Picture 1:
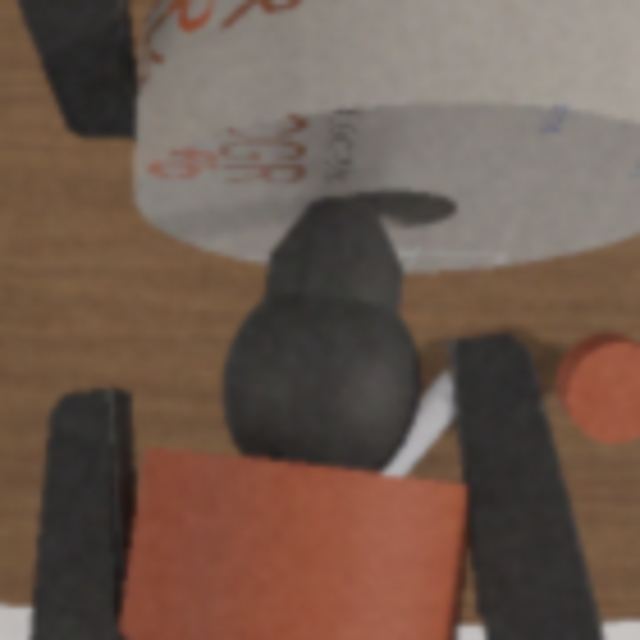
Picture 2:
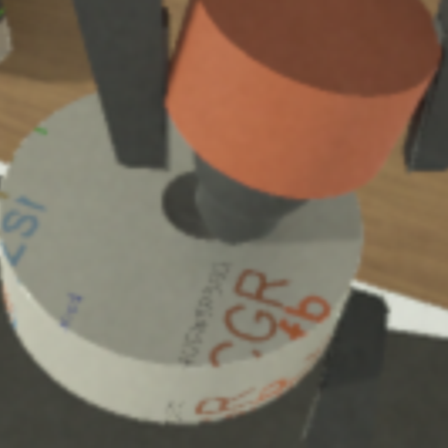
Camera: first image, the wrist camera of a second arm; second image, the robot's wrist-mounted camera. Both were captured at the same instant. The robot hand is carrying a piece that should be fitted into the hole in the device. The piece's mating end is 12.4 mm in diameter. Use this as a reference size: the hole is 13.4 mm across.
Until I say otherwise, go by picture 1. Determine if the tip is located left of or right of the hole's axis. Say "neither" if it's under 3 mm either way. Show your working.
Tip at [343, 206], hole at [387, 211]
Gap along the axis ≈ 0.6 mm
Pushed straight in, it lands at [343, 200]
Its miss has a component of 43.9 px left
Scale that way ≈ 10.7 px/mm
Offset = 43.9 / 10.7 = 4.1 mm
=> Left

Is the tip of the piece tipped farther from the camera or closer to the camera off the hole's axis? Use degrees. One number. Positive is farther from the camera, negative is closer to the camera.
-2

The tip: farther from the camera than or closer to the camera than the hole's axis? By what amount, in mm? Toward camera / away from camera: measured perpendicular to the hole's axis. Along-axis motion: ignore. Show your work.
Picture 1: tip at [343, 206], hole at [387, 211]
Picture 2: tip at [228, 228], hole at [206, 203]
Let g be the gap along the axis, d the offset away from picture 1's camera, and s the offset to the right in picture 1
s ≈ -4.1 mm
In picture 1 it looks -0.6 mm out along the axis: 0.96 g + 0.28 d = -0.6
In picture 2 it looks -2.9 mm out along the axis: 0.65 g + 0.76 d + 0.08 s = -2.9
Solving: g = 0.5 mm, d = -3.8 mm
=> Closer, 3.8 mm

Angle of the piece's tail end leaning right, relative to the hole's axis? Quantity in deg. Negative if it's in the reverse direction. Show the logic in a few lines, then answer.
Tip at [343, 206]
30 mm back along its center line: [302, 533]
If it were straight, that would be at [347, 535]
The difference has a component of 45.2 px left
At about 11.49 px/mm, that's 45.2 / 11.49 = 3.9 mm
Its tail end leans asin(3.9 / 30) = 7° that way, so its tip points right
=> -7
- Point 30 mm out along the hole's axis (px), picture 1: [394, 529]
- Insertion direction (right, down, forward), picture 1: [0.00, -0.93, 0.37]
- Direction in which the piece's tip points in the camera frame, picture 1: [0.13, -0.94, 0.32]
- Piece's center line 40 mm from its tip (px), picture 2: [320, 10]
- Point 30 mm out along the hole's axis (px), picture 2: [232, 47]
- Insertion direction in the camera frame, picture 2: [-0.08, 0.70, 0.71]
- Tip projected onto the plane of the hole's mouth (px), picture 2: [228, 230]
